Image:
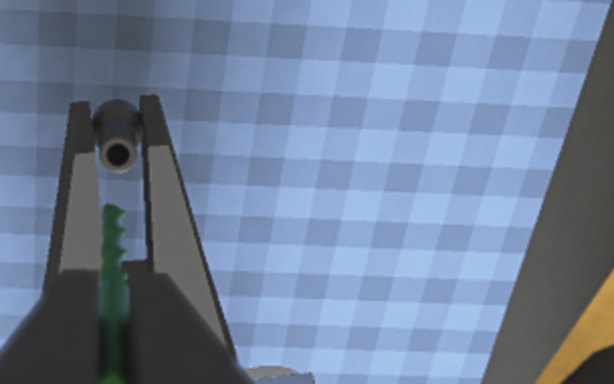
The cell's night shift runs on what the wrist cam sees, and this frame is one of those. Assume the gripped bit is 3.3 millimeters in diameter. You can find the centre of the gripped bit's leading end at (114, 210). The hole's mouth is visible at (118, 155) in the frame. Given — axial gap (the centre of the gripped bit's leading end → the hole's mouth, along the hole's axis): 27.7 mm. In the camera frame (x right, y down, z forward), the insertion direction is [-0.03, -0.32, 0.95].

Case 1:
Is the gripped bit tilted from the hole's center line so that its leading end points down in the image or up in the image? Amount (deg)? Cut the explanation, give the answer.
down, 1°

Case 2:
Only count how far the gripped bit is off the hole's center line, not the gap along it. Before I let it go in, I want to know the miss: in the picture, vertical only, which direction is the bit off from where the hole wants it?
Down

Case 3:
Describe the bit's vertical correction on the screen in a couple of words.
Move it up

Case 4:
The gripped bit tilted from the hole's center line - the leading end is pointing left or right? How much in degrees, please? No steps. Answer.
0°
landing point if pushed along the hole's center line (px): (113, 158)
